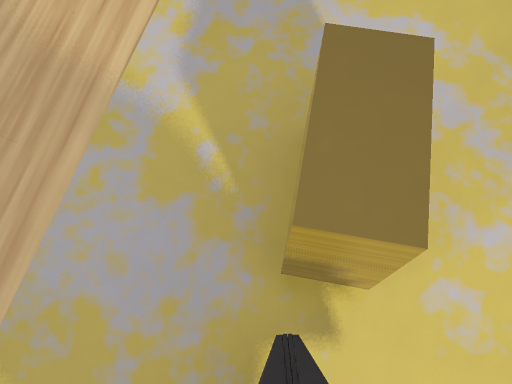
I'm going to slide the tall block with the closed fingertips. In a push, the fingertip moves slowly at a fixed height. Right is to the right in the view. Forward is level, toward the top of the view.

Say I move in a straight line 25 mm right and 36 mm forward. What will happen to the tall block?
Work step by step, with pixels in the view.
The push goes from (287, 341) to (350, 239).
In the view, it goes mostly up.
The center of mass is at (349, 169). Projected to the push's height, it's at (339, 189).
The push's line passes right of the center of mass.
Pushing up, right of the center of mass, turns it counterclockwise.
Answer: It slides, and turns counterclockwise by about 10° (seen from above).

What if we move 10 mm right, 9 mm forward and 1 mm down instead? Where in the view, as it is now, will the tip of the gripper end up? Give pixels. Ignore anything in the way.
(313, 315)
